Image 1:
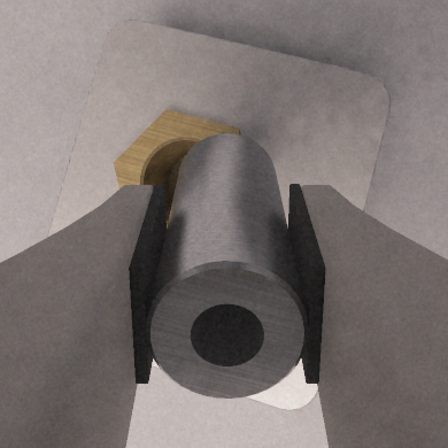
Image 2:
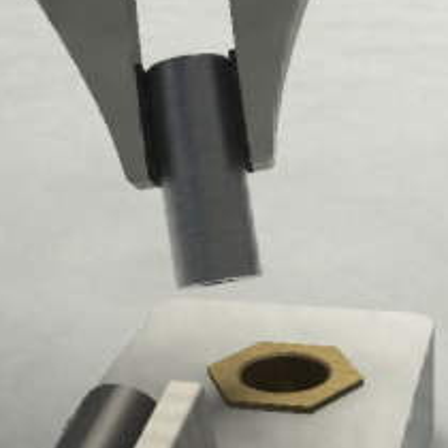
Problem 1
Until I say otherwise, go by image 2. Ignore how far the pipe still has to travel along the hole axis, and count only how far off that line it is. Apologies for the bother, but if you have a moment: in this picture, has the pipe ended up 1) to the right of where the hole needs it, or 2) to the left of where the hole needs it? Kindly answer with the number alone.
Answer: 2

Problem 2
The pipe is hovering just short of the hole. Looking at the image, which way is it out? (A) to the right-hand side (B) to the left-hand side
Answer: B

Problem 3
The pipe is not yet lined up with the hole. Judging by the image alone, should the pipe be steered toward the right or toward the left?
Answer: Toward the right

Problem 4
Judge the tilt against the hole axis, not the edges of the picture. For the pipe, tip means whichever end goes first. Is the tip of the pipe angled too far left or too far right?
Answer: Too far right

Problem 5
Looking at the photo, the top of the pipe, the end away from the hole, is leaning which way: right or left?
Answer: left

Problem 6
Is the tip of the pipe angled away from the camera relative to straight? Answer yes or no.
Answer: no

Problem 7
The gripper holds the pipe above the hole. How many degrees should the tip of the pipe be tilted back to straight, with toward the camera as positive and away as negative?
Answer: -24.2°
